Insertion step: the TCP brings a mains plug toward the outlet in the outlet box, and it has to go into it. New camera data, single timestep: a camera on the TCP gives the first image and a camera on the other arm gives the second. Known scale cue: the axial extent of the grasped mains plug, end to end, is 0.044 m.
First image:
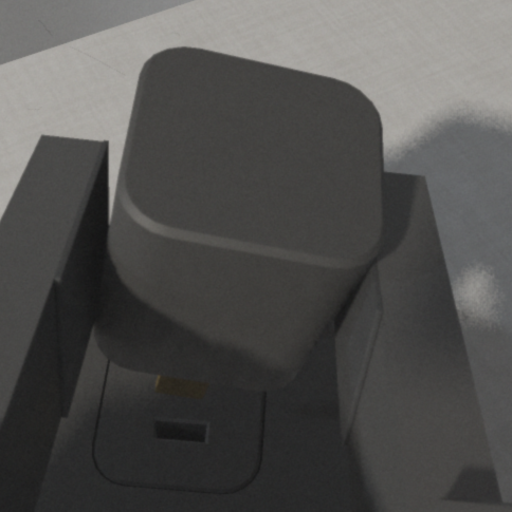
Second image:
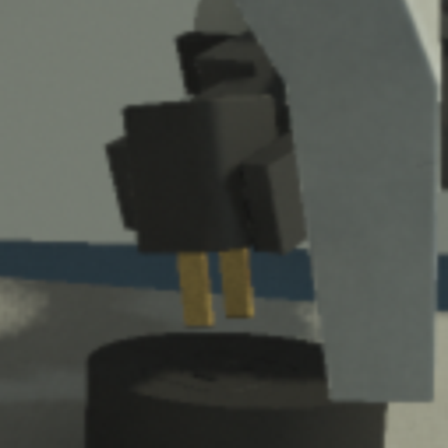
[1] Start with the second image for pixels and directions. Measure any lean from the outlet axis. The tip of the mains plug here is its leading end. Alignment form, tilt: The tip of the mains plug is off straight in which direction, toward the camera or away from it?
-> The tip is off straight by 6° toward the camera.
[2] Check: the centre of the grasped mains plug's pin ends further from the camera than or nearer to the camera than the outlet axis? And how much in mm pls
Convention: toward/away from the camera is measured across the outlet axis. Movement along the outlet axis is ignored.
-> Nearer, 1.1 mm
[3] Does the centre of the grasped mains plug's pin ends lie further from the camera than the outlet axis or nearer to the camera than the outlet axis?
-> Nearer
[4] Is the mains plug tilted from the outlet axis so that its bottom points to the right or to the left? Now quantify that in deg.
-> Right, 8°
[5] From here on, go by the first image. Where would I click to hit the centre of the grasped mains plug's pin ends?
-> (184, 348)
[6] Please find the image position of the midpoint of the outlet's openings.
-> (185, 388)
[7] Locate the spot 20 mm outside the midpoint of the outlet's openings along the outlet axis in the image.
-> (182, 323)
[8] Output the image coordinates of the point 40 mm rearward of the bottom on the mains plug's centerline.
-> (251, 170)
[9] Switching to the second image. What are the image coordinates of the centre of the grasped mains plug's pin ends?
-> (220, 322)
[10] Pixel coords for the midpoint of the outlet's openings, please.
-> (221, 371)
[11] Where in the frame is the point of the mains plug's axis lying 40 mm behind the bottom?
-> (199, 121)
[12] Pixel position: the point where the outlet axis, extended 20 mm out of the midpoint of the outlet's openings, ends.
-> (226, 275)
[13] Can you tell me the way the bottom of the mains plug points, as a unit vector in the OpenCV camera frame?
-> [0.08, 0.97, 0.24]
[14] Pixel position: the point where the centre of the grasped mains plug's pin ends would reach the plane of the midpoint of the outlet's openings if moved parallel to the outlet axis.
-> (217, 372)
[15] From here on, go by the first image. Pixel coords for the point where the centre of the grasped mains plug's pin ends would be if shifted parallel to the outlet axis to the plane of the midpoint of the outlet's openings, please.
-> (185, 379)
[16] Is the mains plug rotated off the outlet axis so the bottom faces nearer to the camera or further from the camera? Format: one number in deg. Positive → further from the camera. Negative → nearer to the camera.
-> +1
